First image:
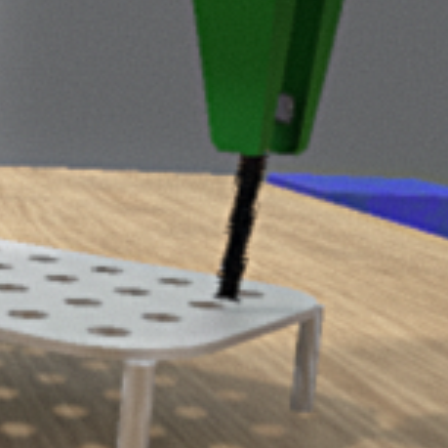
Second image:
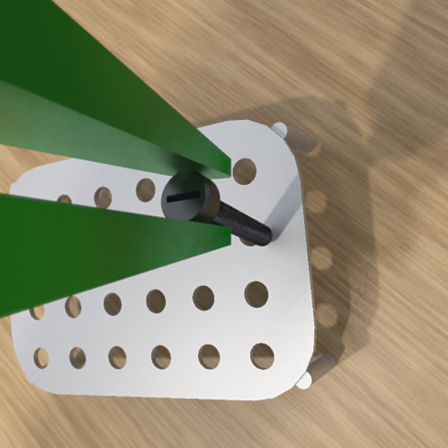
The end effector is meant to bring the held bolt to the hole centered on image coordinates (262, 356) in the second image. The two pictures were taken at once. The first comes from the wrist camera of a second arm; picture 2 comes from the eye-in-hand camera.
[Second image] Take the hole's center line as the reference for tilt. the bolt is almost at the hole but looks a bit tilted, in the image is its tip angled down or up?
its tip is angled down.
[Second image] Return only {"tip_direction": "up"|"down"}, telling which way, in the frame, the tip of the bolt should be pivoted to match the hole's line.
{"tip_direction": "up"}
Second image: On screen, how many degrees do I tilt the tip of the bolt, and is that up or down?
10°, up
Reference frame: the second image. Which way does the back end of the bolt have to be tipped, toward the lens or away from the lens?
Away from the lens
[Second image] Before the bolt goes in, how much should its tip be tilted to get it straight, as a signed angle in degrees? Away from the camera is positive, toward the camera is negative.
-3°
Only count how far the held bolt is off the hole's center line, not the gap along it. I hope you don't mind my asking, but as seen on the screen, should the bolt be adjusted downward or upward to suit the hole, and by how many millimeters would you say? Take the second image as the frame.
Downward, 31.5 mm
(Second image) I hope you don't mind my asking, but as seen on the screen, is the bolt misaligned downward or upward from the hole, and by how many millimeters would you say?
Upward, 31.5 mm
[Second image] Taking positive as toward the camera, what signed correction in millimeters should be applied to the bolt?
-9.3 mm
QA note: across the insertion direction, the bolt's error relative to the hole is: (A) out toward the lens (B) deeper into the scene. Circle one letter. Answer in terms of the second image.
A
